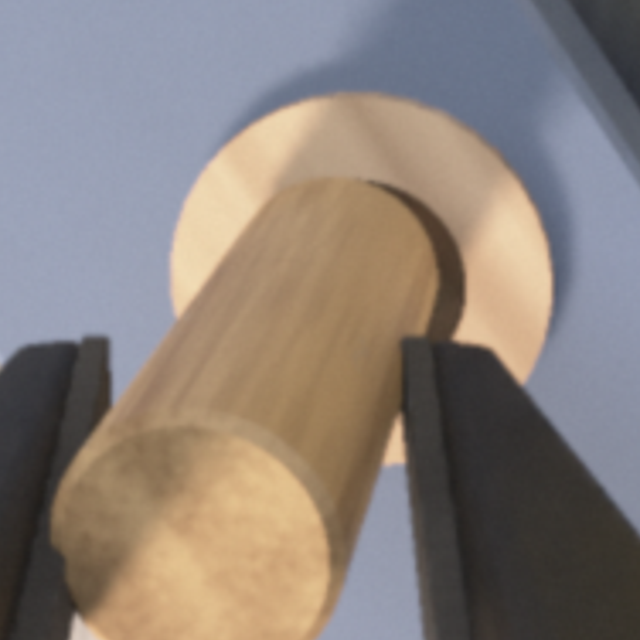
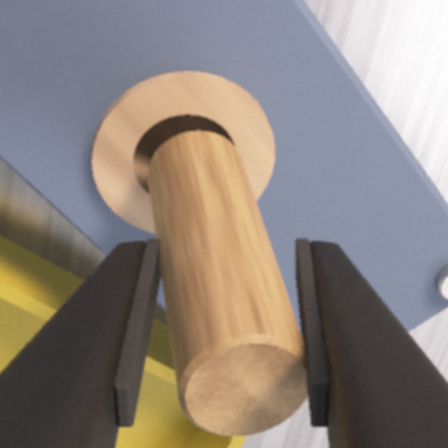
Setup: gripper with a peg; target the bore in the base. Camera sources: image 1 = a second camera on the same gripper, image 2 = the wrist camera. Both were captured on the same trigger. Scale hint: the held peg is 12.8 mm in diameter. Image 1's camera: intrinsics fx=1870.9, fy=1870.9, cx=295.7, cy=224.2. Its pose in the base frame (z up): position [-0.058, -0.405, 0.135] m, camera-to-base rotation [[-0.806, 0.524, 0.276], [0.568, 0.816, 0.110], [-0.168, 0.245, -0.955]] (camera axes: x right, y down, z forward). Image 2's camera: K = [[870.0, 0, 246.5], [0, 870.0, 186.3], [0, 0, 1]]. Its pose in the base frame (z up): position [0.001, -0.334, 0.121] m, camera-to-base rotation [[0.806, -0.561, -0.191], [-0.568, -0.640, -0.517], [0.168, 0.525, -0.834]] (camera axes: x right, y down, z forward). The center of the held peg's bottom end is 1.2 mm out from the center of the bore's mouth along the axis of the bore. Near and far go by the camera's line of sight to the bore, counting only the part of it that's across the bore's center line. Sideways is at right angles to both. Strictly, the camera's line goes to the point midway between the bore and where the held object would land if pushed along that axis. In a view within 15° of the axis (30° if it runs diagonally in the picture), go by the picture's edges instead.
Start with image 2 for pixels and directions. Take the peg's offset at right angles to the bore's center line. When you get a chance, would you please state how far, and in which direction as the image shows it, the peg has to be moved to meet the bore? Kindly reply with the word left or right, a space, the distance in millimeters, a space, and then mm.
left 1.0 mm
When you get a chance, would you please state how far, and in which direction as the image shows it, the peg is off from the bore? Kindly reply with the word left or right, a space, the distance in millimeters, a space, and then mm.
right 1.0 mm
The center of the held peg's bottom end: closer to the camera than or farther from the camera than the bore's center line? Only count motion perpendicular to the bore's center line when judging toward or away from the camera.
Farther
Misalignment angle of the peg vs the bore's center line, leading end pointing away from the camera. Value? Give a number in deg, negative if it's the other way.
+1
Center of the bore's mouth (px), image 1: (358,285)
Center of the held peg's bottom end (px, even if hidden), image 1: (336,273)
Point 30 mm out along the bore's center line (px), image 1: (273,457)
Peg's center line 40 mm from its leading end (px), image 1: (199,543)
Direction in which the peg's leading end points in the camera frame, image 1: [0.17, -0.26, 0.95]
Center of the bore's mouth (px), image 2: (185,160)
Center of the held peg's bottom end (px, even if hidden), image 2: (195,171)
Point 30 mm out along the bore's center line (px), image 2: (216,304)
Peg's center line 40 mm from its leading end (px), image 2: (245,382)
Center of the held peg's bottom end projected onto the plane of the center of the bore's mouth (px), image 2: (194,167)
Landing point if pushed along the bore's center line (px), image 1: (339,267)
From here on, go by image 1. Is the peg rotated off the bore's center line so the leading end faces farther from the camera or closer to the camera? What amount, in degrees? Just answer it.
Closer, 1°
